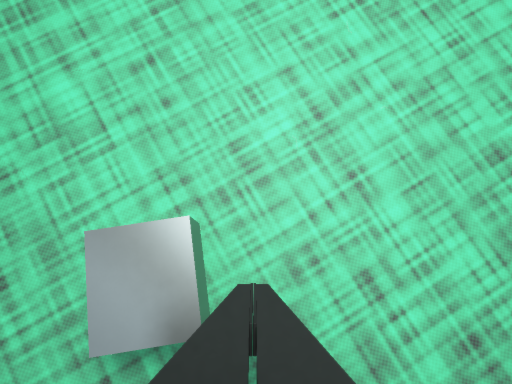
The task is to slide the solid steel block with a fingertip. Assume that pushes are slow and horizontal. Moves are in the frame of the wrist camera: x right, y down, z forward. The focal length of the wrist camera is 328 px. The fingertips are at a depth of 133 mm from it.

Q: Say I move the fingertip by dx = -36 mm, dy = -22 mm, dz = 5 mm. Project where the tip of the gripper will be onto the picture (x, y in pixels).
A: (167, 239)

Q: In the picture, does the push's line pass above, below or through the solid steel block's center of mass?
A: Above it

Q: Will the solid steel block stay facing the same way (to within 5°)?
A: No.

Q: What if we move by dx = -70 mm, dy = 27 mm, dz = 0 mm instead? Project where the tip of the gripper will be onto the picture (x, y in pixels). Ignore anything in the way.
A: (80, 362)
